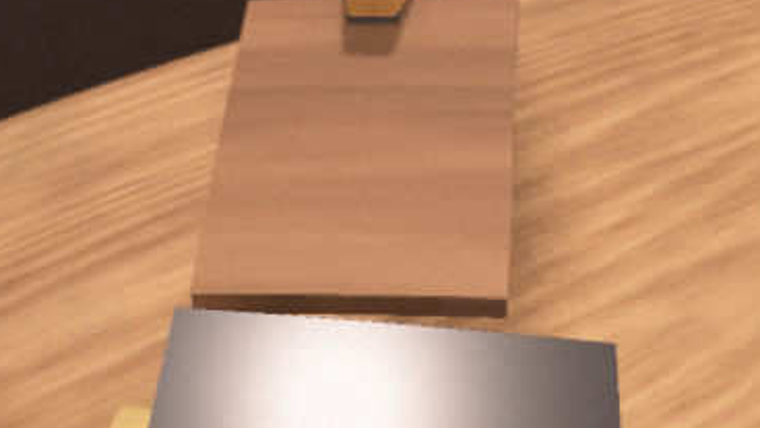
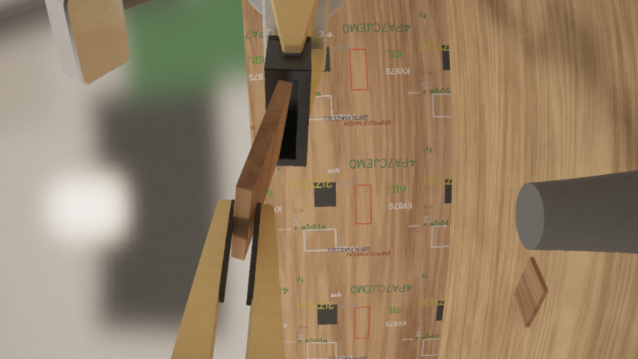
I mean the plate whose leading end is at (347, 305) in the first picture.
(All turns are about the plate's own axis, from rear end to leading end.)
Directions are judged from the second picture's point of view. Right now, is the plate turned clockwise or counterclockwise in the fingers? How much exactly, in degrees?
0.1 deg counterclockwise

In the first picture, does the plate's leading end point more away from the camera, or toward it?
toward
